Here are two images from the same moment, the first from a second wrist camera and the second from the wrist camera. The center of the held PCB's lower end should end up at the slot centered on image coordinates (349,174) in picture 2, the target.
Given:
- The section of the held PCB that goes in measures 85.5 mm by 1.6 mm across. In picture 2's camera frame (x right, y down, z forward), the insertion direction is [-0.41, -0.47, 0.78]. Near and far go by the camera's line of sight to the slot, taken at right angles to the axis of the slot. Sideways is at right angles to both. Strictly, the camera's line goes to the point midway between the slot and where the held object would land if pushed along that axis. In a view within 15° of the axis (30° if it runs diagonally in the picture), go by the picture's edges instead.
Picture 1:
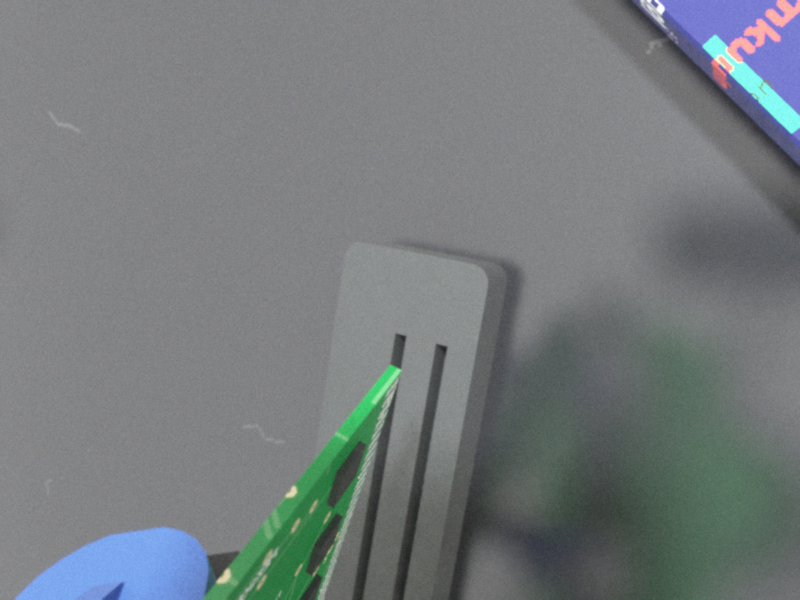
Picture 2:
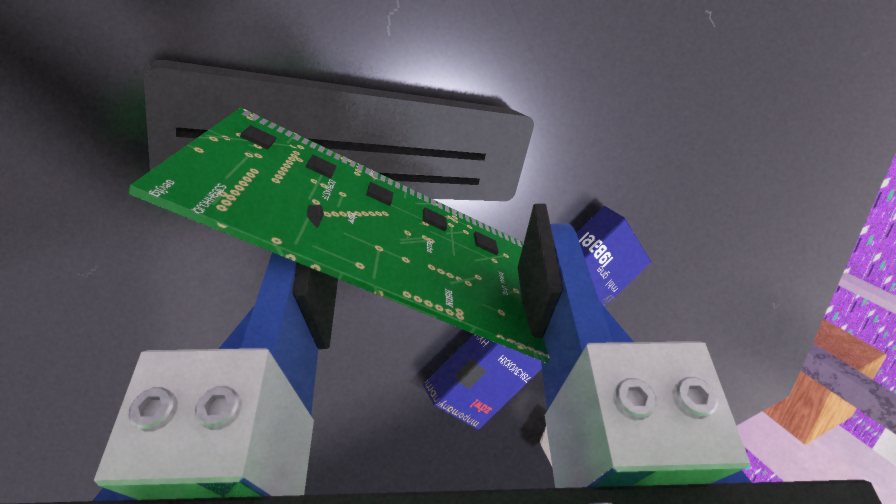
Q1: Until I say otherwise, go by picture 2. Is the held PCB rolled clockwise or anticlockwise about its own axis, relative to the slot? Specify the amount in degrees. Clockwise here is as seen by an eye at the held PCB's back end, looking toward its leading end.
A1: 16 degrees clockwise
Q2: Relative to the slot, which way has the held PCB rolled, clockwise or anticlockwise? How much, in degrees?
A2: 16 degrees clockwise
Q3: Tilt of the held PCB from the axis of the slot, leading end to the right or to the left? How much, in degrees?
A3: 22 degrees right
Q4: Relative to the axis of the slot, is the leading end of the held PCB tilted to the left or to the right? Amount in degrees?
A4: 22 degrees right
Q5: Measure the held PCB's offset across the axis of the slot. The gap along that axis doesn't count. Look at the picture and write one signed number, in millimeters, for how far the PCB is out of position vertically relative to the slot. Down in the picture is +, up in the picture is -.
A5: -2.4 mm
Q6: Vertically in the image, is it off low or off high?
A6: High
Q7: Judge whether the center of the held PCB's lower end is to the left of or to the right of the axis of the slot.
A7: right
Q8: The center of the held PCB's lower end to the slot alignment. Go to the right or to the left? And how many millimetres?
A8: 9.4 mm left
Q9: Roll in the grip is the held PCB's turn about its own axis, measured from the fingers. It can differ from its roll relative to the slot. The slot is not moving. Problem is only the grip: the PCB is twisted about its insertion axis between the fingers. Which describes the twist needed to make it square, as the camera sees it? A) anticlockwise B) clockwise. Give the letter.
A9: A
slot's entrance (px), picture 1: [403, 563]
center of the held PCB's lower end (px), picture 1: [331, 560]
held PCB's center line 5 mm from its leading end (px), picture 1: [316, 583]
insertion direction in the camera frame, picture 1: [0.43, -0.07, 0.90]
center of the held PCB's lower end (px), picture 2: [406, 189]
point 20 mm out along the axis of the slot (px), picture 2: [369, 202]
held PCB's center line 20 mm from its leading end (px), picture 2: [403, 224]
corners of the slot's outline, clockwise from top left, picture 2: [183, 161], [476, 178], [474, 185], [183, 170]
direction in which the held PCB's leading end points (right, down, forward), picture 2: [-0.04, -0.50, 0.87]
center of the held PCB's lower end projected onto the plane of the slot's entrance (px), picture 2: [380, 161]
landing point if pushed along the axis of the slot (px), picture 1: [390, 514]
